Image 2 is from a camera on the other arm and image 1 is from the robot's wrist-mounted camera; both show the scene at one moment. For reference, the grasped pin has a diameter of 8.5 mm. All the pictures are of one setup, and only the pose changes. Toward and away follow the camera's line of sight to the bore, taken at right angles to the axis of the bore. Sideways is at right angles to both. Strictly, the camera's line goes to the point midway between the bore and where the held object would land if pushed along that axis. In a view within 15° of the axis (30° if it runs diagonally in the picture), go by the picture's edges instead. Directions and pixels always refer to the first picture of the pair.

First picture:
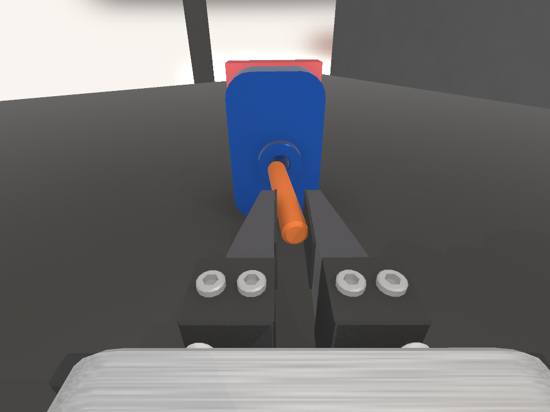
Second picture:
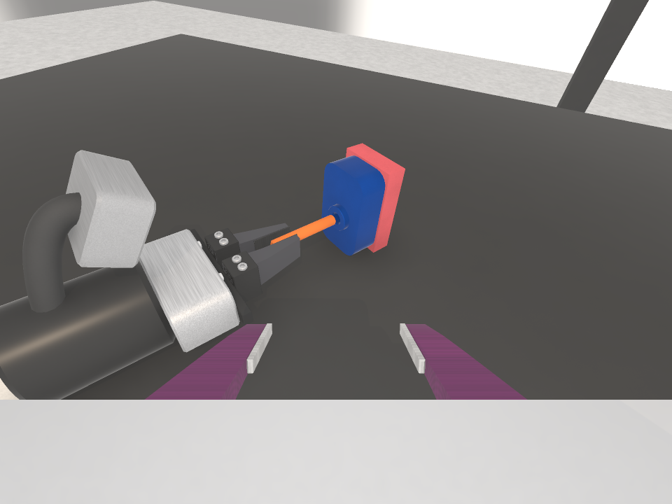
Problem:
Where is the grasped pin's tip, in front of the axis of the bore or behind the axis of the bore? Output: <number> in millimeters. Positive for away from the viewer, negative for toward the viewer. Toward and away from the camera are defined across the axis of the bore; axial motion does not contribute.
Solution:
1
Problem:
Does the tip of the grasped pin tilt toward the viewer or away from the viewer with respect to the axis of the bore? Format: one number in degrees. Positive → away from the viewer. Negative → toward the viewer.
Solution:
3
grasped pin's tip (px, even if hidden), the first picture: [276, 168]
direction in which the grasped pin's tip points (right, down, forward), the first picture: [-0.10, -0.46, 0.88]

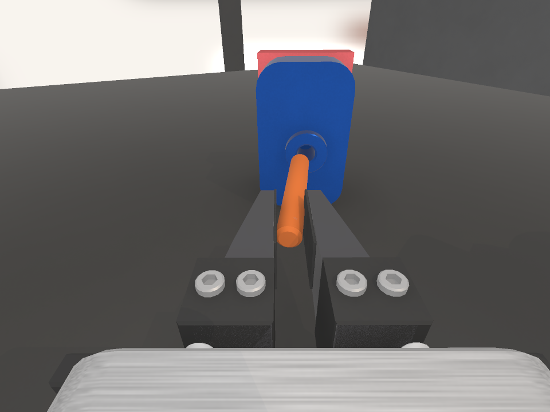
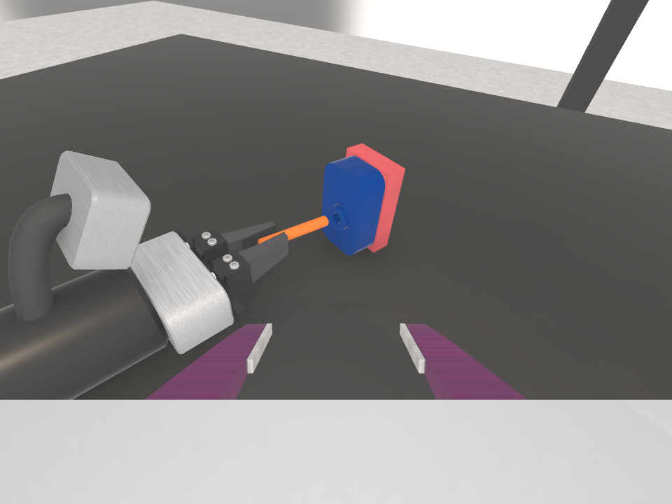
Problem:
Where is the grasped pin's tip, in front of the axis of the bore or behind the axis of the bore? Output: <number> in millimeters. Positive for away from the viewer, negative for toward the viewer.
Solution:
0
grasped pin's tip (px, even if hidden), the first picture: [300, 161]
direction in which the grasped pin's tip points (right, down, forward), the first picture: [0.13, -0.54, 0.83]

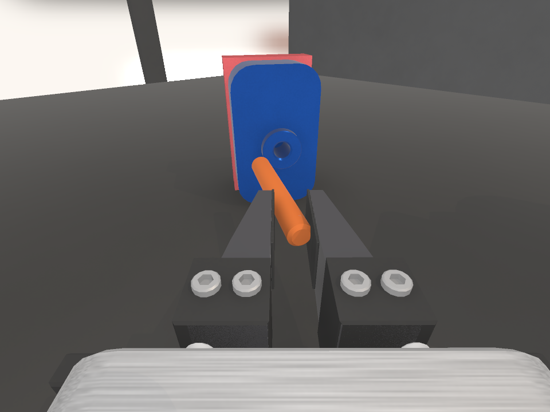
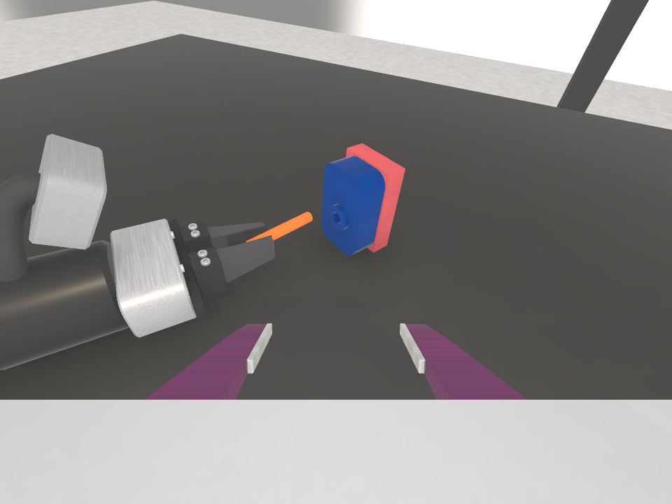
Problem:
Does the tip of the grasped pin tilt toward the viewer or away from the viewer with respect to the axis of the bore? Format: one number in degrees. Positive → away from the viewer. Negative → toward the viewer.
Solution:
-2
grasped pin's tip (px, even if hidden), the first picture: [260, 164]
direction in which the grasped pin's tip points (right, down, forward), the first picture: [-0.26, -0.50, 0.82]

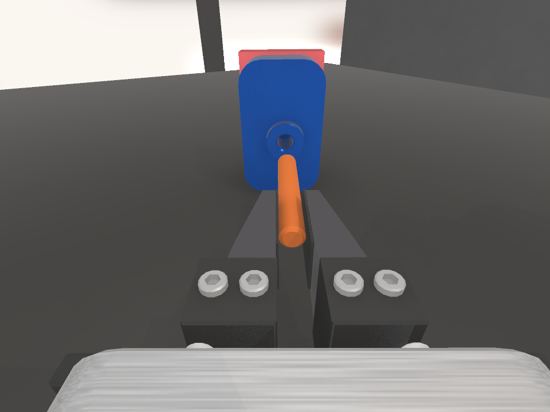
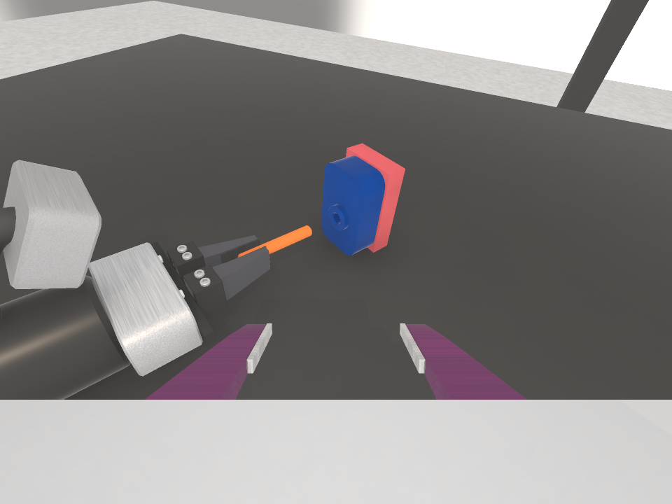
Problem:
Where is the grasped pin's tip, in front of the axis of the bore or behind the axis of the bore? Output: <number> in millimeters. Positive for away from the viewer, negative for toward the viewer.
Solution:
0
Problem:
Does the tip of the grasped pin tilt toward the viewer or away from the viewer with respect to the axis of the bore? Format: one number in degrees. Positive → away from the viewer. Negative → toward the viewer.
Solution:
0
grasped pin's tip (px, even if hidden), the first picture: [286, 161]
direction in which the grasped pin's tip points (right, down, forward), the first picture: [0.00, -0.54, 0.84]

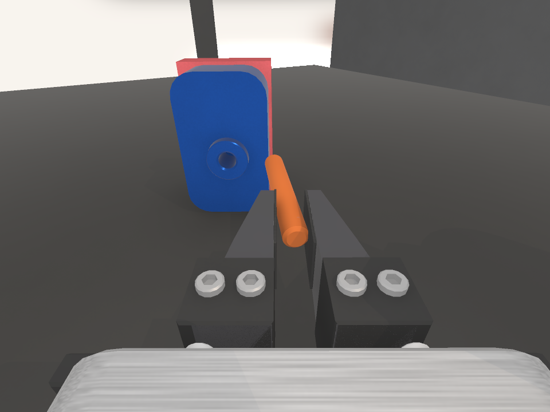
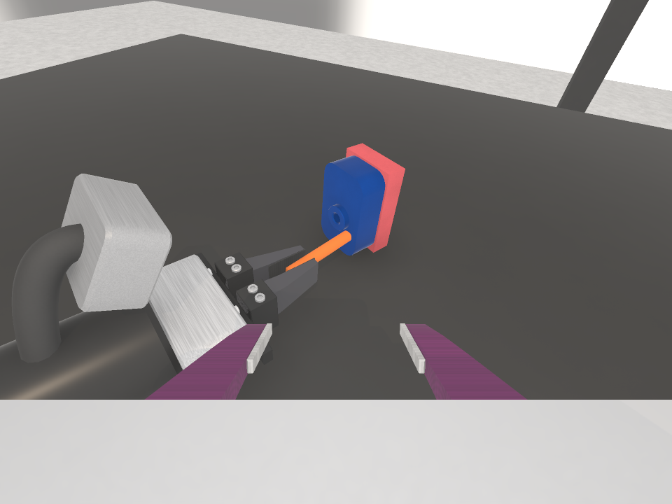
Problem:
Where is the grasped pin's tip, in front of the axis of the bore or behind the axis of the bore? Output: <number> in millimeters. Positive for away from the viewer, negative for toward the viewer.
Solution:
-8
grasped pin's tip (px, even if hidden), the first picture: [273, 162]
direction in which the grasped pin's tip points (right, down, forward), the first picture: [-0.13, -0.53, 0.84]

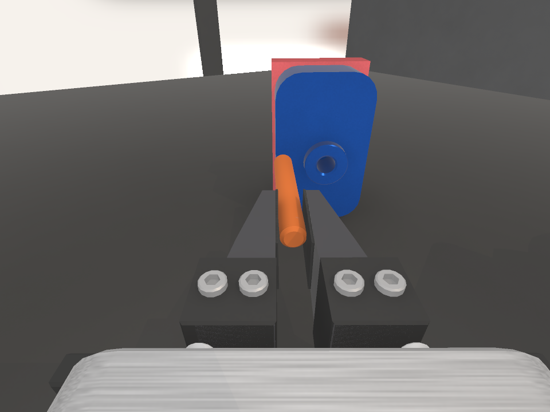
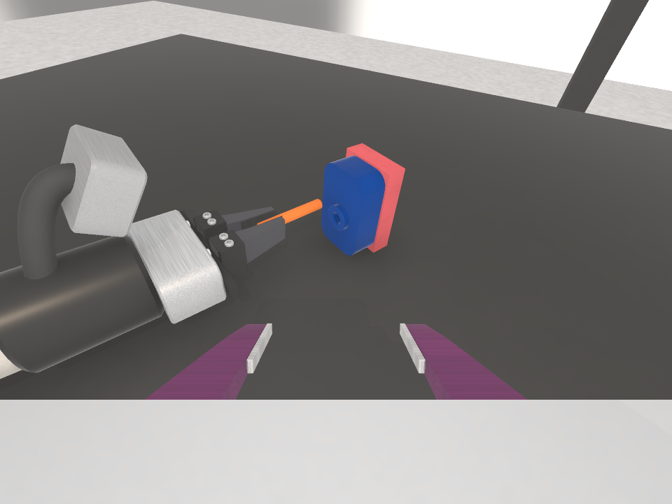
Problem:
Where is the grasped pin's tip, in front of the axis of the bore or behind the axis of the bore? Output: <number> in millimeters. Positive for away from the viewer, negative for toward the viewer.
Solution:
-8
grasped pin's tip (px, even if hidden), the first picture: [282, 161]
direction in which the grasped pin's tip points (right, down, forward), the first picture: [-0.03, -0.54, 0.84]
